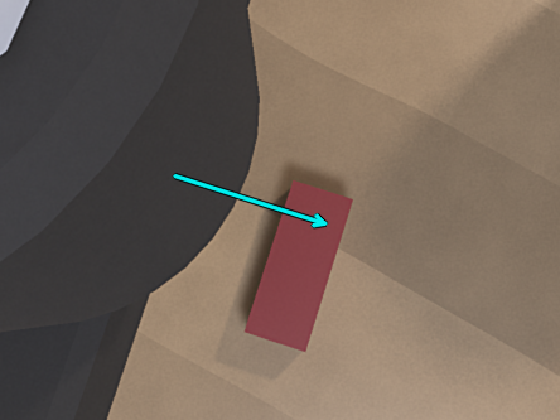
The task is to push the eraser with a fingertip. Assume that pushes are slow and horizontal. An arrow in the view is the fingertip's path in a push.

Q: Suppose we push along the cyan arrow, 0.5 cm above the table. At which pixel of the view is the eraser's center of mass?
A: (299, 265)

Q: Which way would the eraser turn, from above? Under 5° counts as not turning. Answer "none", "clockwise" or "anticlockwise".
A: clockwise
